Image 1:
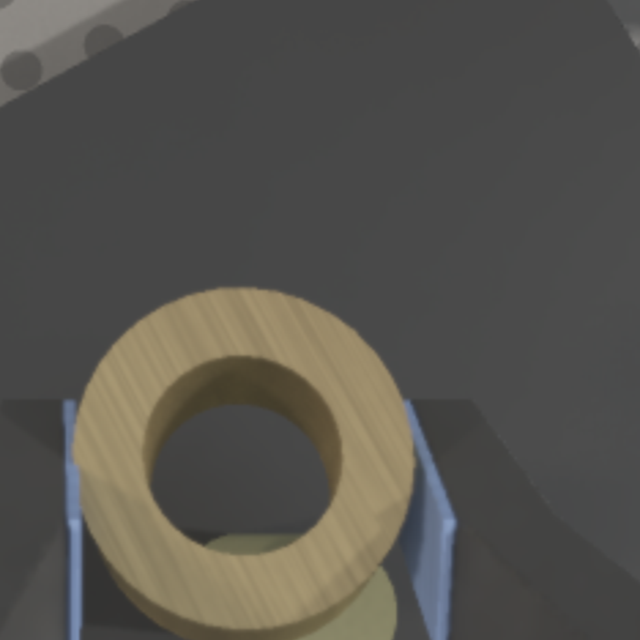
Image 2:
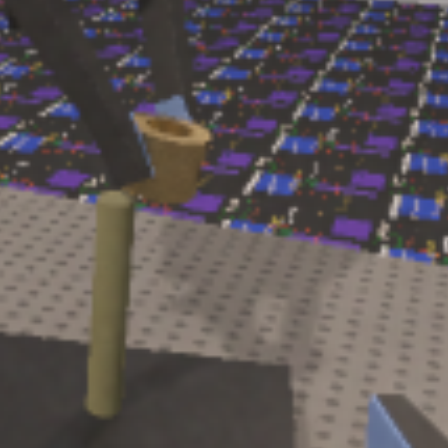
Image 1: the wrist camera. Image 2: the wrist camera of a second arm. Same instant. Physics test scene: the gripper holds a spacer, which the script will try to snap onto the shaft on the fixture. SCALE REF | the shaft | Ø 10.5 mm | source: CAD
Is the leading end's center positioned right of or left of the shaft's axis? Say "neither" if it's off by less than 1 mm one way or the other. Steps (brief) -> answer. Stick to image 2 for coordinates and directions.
Leading end at (155, 187), shaft at (116, 198)
Gap along the axis ≈ 3.5 mm
Pushed straight on, it lands at (154, 200)
Its miss has a component of 38.2 px right
Scale that way ≈ 3.75 px/mm
Offset = 38.2 / 3.75 = 10.2 mm
Answer: right
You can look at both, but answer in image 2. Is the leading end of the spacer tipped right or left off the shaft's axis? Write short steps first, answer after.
Leading end at (155, 187)
10 mm back along its center line: (164, 153)
If it were straight, that would be at (158, 152)
The difference has a component of 5.6 px right
At about 3.84 px/mm, that's 5.6 / 3.84 = 1.5 mm
Its back end leans asin(1.5 / 10) = 9° that way, so its leading end points left
Answer: left
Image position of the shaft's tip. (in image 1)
(323, 610)
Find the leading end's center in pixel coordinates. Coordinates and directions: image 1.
(239, 493)
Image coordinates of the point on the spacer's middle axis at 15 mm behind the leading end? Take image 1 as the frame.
(241, 459)
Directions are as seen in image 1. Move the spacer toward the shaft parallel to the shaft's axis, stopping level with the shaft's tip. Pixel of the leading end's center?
(235, 494)
